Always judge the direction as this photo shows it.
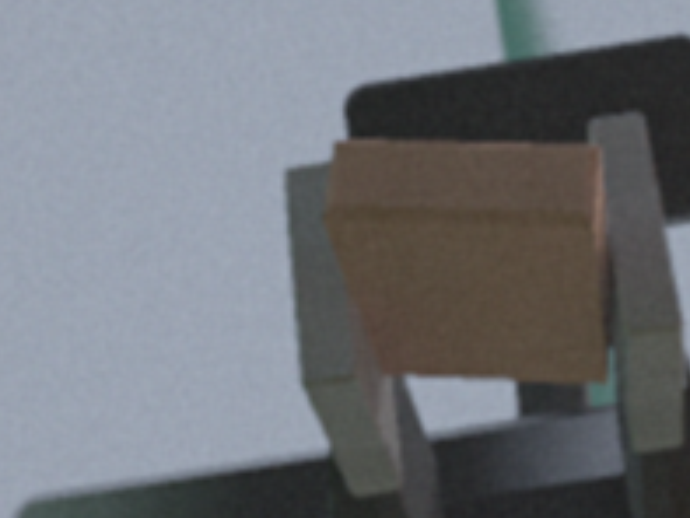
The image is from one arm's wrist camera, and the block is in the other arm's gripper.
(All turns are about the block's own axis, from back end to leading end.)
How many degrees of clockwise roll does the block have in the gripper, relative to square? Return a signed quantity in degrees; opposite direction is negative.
+12
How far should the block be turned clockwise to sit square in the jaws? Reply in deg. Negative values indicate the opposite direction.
-12
